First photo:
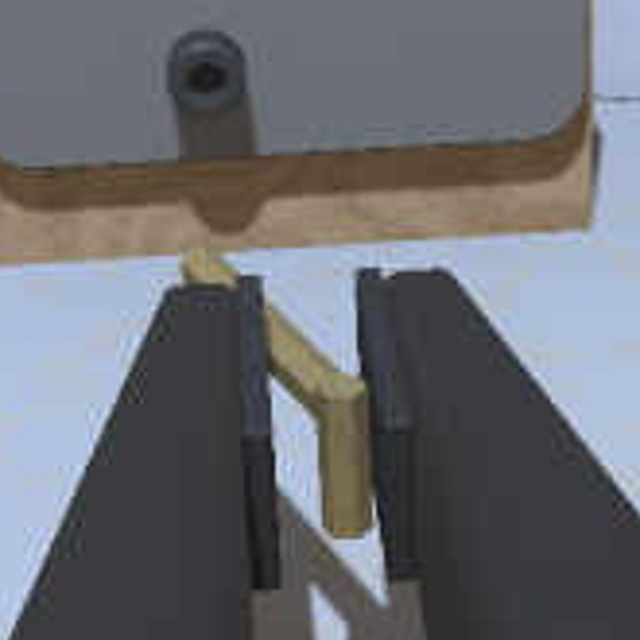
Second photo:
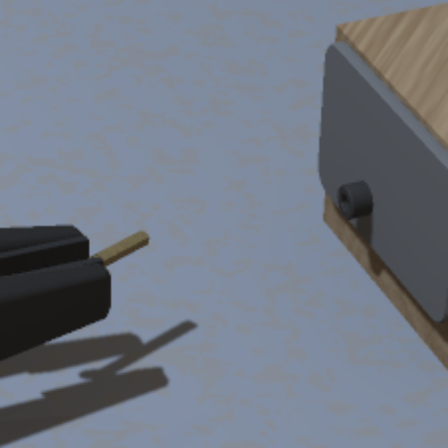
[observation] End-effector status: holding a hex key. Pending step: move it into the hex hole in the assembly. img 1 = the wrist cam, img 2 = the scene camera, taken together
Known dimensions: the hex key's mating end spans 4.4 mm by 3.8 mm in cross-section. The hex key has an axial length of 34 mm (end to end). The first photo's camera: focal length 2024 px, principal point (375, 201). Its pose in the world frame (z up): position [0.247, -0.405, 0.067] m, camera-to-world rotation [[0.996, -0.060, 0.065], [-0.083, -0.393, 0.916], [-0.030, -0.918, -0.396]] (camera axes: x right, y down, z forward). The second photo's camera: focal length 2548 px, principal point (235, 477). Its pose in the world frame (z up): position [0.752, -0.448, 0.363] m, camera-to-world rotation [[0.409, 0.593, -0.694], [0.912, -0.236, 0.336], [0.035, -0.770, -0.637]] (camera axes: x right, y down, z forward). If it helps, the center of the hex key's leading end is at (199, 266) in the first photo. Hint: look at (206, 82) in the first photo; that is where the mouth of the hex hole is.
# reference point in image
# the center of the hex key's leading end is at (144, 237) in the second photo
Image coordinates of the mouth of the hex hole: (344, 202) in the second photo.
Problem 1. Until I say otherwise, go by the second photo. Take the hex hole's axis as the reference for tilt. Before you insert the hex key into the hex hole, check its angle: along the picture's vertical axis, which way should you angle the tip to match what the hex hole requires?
Down

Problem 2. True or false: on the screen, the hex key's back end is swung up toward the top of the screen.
False

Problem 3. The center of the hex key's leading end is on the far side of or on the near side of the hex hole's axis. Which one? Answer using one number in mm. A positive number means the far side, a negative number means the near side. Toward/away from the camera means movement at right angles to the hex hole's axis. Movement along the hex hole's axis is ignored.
-0.8

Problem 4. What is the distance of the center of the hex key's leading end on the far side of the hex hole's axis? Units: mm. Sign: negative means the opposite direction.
-0.8

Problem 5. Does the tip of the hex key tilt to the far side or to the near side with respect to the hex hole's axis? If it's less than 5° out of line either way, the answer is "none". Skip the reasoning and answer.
far side

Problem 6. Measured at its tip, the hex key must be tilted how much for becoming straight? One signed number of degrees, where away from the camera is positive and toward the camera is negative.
-18°

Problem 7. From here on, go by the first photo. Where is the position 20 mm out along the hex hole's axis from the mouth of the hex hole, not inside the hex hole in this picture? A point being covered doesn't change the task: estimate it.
(207, 143)

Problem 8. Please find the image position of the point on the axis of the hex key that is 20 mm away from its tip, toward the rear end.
(284, 351)

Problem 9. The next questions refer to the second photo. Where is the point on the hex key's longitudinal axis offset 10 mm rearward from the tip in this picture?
(117, 251)

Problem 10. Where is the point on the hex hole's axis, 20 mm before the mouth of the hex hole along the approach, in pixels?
(277, 217)

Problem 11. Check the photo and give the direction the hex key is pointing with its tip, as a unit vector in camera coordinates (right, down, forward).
[0.70, -0.43, 0.57]

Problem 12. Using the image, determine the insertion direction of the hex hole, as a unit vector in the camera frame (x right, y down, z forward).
[0.91, -0.24, 0.34]

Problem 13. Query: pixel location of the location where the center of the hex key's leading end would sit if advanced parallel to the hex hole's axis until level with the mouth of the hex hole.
(343, 193)

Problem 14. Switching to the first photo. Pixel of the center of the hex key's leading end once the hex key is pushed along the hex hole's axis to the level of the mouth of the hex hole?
(197, 63)

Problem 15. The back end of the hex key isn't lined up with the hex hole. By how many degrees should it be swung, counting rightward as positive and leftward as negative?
-21°

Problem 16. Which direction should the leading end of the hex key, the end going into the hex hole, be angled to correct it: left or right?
right

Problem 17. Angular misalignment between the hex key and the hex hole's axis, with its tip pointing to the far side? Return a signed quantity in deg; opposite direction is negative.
1

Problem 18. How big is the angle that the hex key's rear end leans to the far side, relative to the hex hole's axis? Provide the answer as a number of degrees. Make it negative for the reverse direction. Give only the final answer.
-1
